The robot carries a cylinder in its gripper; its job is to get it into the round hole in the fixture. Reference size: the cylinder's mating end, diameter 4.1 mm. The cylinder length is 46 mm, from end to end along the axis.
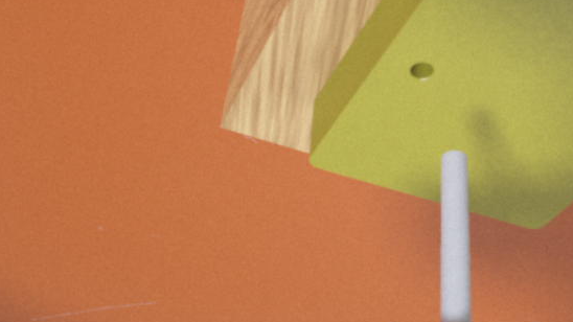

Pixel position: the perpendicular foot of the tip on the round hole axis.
(429, 181)
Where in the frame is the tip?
(454, 158)
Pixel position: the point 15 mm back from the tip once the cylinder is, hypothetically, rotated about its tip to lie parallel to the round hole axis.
(462, 241)
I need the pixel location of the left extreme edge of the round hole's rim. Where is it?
(410, 72)
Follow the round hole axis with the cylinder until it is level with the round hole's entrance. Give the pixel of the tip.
(443, 48)
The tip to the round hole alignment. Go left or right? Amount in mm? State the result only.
4 mm left
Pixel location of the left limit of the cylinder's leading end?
(441, 158)
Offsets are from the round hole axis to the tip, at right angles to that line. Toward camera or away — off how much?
5 mm toward the camera.
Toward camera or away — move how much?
5 mm away from the camera.
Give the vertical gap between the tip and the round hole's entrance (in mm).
25
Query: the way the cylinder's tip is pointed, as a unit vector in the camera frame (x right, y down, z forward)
[0.01, -0.73, 0.69]
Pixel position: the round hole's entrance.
(422, 71)
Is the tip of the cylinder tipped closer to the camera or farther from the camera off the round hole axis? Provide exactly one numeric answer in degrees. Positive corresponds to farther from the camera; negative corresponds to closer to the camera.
-1
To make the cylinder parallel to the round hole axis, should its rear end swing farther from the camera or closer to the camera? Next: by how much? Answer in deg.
1° closer
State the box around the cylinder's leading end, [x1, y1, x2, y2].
[441, 150, 467, 166]
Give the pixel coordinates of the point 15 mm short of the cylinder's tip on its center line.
(455, 242)
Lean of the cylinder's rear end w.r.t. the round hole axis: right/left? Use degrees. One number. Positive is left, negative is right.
+4
